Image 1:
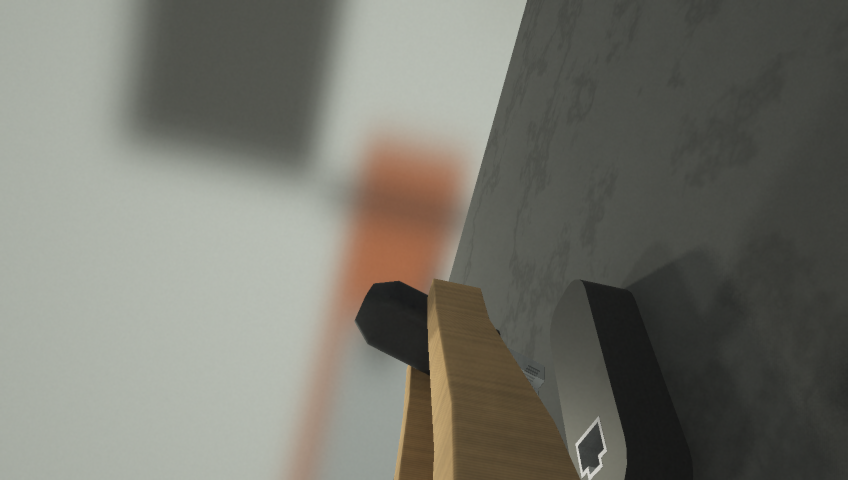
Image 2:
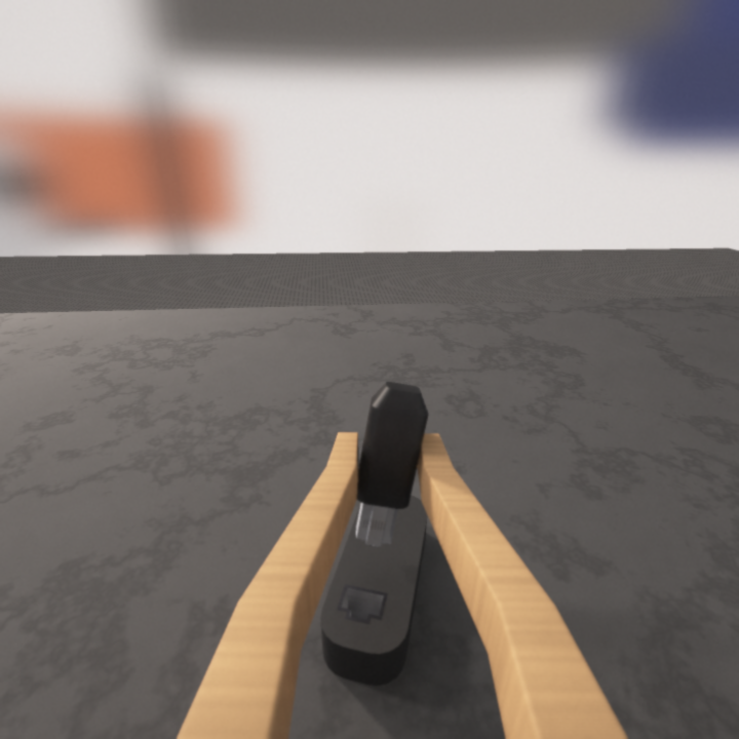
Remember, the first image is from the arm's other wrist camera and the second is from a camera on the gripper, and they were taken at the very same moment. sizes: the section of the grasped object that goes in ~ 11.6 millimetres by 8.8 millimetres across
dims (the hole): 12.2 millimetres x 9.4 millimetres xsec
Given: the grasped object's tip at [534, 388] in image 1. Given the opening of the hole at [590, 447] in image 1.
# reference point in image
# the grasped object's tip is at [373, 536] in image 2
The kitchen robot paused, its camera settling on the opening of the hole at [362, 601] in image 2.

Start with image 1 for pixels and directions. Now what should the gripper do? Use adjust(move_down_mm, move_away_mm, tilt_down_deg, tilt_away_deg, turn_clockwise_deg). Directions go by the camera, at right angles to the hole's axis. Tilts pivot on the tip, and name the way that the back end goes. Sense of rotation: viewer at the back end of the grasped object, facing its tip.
adjust(12.2, -8.7, 16, -3, 13)
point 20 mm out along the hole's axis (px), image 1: [515, 433]
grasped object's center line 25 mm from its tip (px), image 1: [453, 347]
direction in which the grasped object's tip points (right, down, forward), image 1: [0.90, 0.44, -0.03]
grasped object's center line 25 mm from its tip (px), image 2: [386, 468]
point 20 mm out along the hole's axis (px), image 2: [362, 557]
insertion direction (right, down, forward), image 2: [-0.01, 0.89, 0.45]
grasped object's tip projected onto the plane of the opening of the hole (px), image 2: [372, 563]
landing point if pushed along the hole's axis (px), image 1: [579, 396]

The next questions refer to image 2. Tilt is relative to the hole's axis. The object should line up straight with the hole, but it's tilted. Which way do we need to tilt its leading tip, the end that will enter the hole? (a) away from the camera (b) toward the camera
a

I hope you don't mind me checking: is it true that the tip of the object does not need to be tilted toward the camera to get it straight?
Yes
